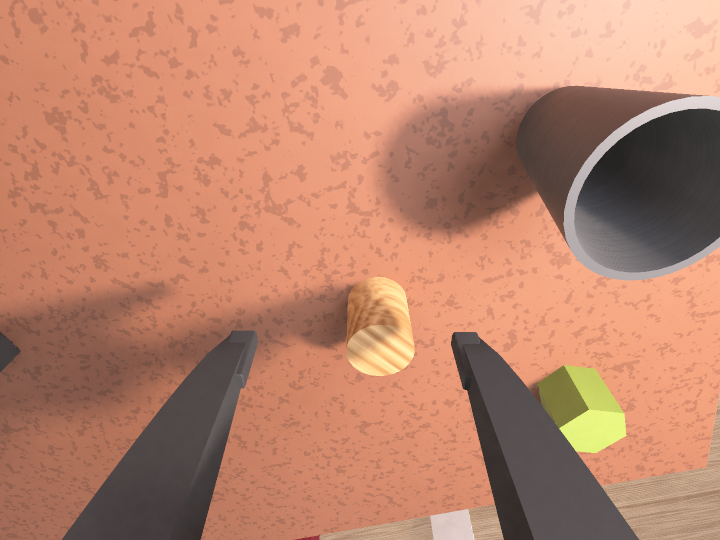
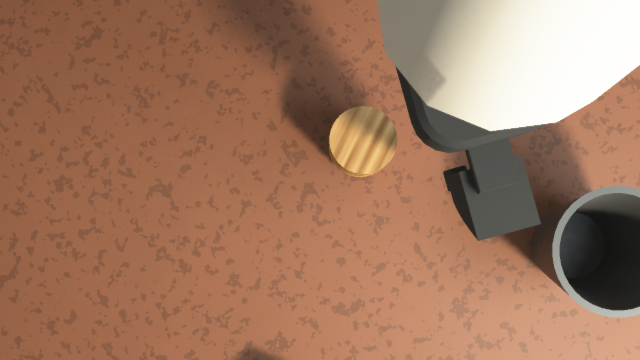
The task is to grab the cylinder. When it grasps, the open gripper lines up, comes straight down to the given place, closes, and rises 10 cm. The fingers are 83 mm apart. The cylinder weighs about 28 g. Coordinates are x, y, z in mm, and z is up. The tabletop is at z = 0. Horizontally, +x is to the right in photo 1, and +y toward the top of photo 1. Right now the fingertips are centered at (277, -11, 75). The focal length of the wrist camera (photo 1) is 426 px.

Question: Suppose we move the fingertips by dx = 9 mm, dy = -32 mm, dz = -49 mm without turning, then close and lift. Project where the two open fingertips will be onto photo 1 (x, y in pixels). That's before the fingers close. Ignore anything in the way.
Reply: (298, 322) and (445, 323)

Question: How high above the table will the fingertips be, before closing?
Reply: 26 mm

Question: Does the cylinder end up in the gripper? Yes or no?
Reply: Yes

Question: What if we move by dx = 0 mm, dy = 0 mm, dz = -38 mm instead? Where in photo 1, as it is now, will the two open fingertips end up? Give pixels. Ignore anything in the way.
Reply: (272, 287) and (437, 288)

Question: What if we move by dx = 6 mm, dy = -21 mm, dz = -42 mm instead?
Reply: (289, 316) and (443, 317)
